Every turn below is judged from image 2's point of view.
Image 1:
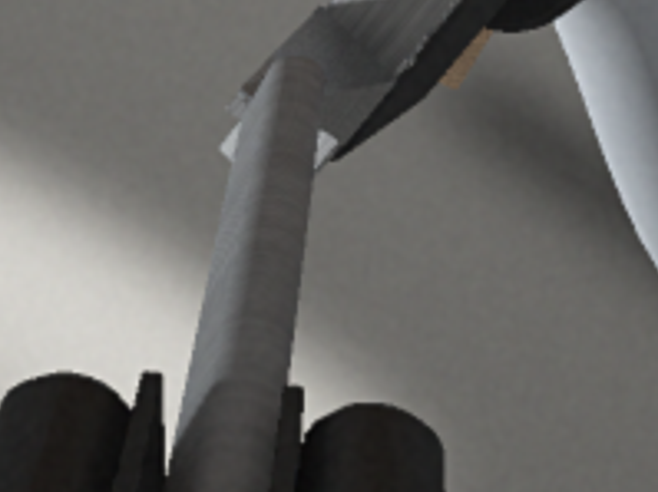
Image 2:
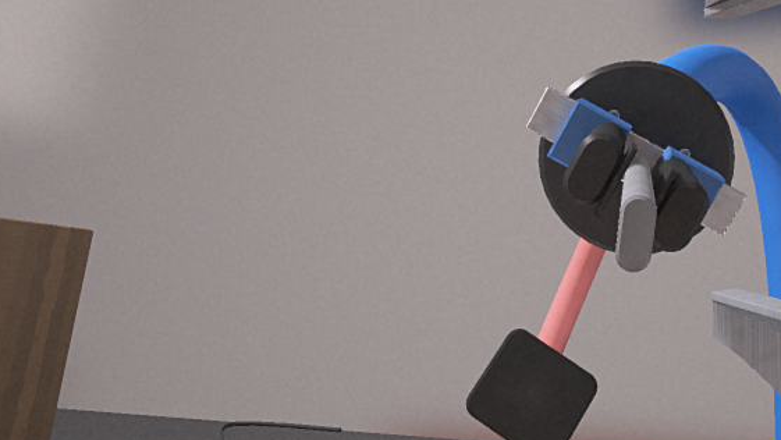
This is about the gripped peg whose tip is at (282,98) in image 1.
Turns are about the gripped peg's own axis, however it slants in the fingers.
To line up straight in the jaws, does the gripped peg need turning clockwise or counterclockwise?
clockwise
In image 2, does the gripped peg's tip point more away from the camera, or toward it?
toward
